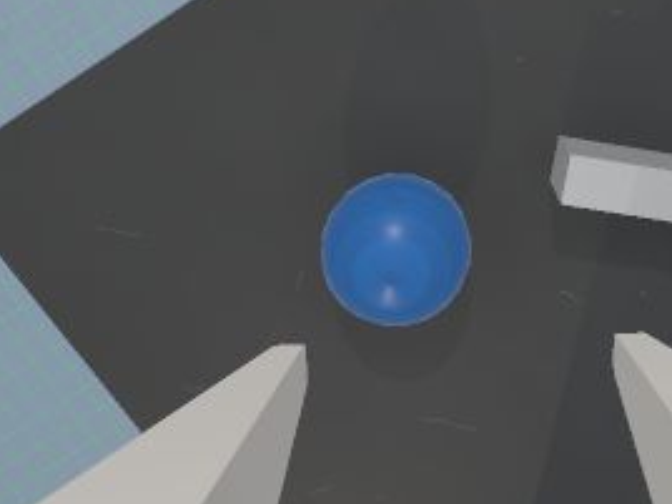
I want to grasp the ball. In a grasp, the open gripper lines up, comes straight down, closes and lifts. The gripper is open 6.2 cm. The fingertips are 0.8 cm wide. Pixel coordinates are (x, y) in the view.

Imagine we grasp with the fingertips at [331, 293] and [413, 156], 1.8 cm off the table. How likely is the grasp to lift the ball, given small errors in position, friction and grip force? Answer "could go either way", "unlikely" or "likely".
likely
